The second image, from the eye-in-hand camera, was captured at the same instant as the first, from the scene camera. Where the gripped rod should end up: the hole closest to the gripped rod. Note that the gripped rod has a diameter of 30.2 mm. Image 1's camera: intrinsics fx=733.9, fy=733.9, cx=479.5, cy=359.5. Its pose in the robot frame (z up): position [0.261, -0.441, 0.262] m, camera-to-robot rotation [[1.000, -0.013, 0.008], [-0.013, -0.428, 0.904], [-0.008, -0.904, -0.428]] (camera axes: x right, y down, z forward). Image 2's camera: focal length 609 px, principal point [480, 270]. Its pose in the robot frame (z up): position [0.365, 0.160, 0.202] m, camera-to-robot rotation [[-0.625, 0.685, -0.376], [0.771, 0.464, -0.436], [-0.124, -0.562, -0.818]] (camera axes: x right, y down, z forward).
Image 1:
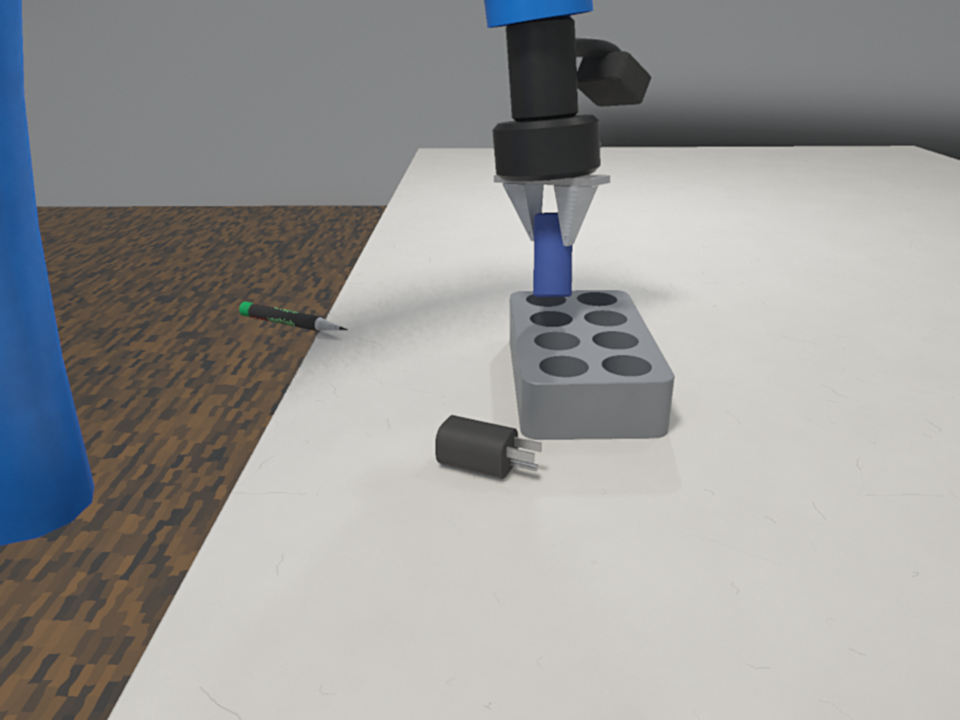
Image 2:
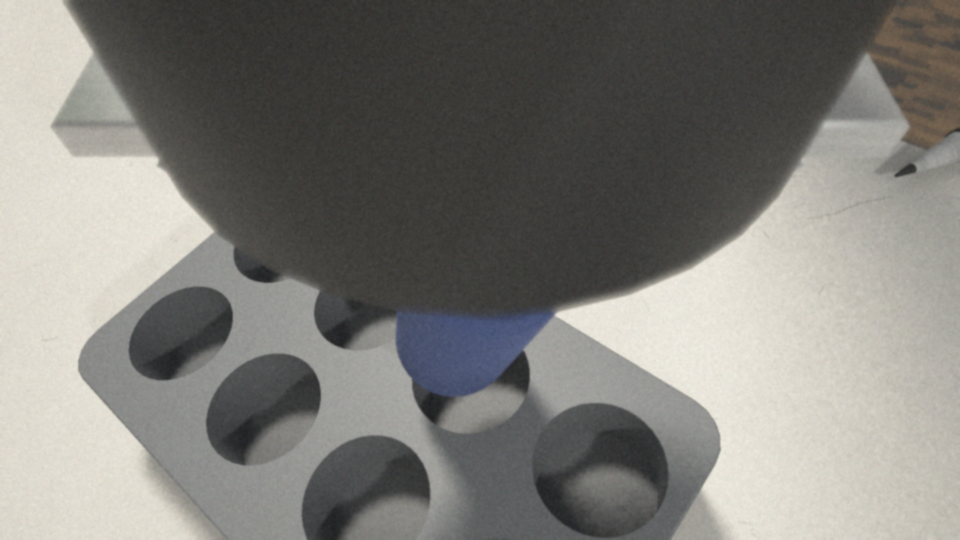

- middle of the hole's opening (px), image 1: [551, 318]
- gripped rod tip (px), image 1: [552, 297]
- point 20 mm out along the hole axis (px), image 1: [552, 294]
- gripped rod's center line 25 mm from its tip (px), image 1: [552, 264]
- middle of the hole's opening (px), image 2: [470, 375]
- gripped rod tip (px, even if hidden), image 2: [453, 339]
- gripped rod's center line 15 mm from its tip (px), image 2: [460, 324]
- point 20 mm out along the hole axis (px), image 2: [459, 342]
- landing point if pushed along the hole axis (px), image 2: [464, 370]
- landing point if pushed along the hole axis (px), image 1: [551, 319]
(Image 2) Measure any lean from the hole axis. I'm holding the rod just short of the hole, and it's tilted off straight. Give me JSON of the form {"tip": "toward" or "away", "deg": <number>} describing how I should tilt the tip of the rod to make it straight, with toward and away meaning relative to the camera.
{"tip": "toward", "deg": 18}
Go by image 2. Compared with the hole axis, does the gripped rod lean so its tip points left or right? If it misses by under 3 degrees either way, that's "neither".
left
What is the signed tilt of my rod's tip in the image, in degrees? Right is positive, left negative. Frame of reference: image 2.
-10°
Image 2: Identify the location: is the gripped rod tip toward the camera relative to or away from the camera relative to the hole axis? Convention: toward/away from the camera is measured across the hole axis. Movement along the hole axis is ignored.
away
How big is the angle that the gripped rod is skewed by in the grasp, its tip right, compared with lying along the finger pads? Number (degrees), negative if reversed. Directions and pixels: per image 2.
-8
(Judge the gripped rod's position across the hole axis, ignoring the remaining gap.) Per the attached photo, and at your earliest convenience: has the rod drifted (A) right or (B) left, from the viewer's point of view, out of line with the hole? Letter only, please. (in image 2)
B
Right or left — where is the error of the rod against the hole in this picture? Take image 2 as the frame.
Left
